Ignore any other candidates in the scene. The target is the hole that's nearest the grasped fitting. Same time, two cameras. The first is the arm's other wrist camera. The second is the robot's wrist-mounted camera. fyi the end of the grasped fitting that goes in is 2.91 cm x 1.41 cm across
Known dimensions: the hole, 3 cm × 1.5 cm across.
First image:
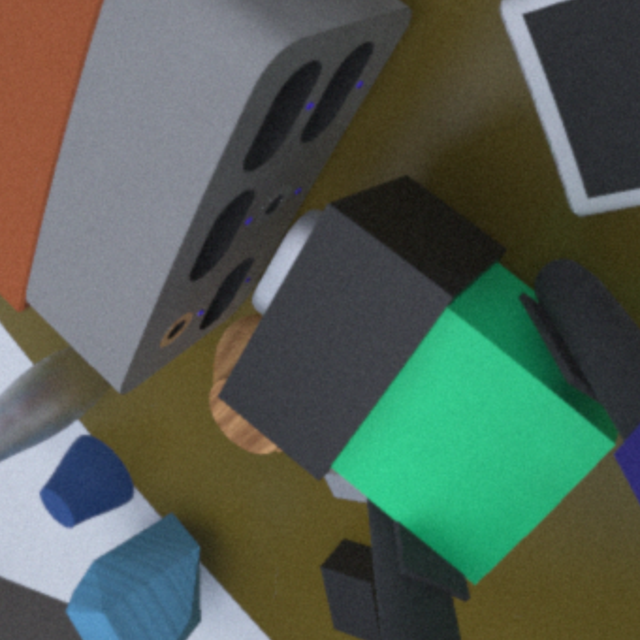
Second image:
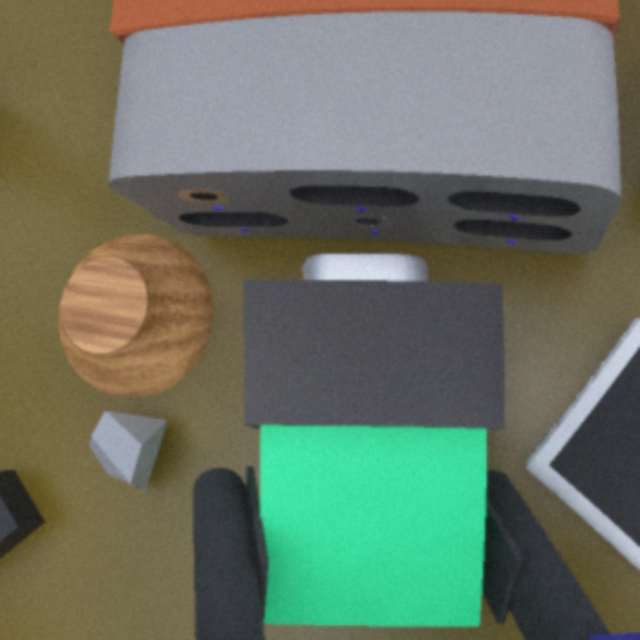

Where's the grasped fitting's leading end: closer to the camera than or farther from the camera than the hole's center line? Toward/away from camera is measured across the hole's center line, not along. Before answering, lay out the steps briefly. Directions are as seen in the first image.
The first image: tip at [284, 257], hole at [221, 236]
The second image: tip at [365, 260], hole at [353, 196]
Let g be the gap along the axis, d the offset away from the first image's camera, and s the offset downward in the first image
s ≈ -6.0 mm
In the first image it looks 14.1 mm out along the axis: 0.96 g + 0.29 d = 14.1
In the second image it looks 3.6 mm across the axis (right is positive): -0.53 d - 0.85 s = 3.6
Solving: g = 13.8 mm, d = 2.8 mm
Answer: farther
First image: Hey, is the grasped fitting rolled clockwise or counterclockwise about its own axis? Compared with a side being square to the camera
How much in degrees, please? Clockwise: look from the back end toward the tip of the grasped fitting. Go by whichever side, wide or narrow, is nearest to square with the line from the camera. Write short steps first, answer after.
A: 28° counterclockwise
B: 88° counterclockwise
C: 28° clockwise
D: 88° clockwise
Across its tip, its midline runs from [259, 301] to [311, 210]
Square to the camera, that would run from [248, 304] to [320, 211]
So it's rolled about 28° counterclockwise
Answer: A
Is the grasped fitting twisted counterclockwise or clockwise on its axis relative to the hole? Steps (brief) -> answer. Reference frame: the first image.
Across its tip, its midline runs from [259, 301] to [311, 210]
Matched to the hole, that would run from [266, 297] to [303, 214]
So it's rolled about 13° clockwise
Answer: clockwise
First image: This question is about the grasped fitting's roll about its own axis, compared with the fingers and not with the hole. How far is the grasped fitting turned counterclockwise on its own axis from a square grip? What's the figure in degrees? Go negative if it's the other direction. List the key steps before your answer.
Across its tip, its midline runs from [259, 301] to [311, 210]
Square in the fingers, that would run from [255, 303] to [314, 209]
So it's rolled about 9° counterclockwise
Answer: 9
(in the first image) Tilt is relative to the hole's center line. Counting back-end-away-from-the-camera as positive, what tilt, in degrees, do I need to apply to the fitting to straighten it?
3 degrees
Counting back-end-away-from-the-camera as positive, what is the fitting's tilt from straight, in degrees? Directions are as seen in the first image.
-3 degrees
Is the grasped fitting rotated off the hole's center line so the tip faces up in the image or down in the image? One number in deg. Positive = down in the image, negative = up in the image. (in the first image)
4
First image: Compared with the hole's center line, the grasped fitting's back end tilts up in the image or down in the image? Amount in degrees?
4° up
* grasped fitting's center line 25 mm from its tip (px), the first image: [368, 323]
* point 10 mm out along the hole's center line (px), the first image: [252, 264]
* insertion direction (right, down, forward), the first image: [-0.73, -0.68, 0.07]
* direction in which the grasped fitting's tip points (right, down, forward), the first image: [-0.77, -0.63, 0.14]
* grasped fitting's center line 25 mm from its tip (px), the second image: [367, 367]
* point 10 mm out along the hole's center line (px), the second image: [351, 237]
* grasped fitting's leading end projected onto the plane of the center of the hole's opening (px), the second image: [368, 204]
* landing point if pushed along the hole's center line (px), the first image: [241, 219]
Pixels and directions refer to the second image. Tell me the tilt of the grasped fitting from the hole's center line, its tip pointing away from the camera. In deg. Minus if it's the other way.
1
